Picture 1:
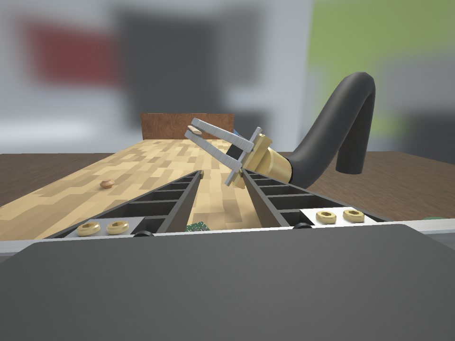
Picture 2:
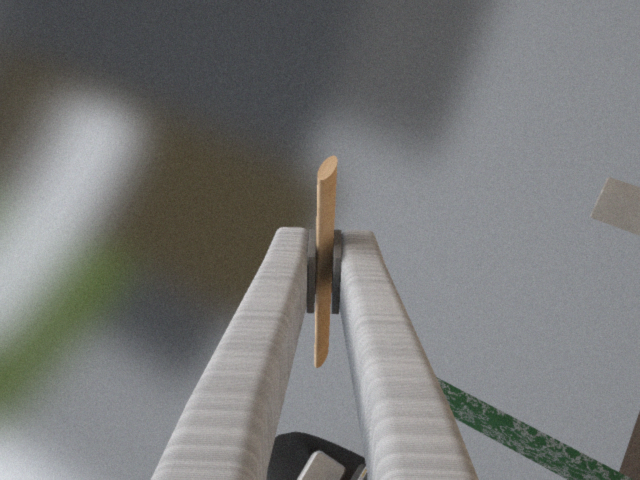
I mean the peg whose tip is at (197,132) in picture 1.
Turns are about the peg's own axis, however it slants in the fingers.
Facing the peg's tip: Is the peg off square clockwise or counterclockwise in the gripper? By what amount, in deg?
Counterclockwise, 19.2°

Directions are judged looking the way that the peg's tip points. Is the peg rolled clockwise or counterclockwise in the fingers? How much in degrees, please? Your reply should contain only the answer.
Clockwise, 19.2°

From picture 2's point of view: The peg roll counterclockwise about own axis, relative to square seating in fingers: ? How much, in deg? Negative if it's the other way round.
-19.2

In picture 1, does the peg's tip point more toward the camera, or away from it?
Toward

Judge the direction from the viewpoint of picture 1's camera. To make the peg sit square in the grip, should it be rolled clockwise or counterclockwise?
Clockwise
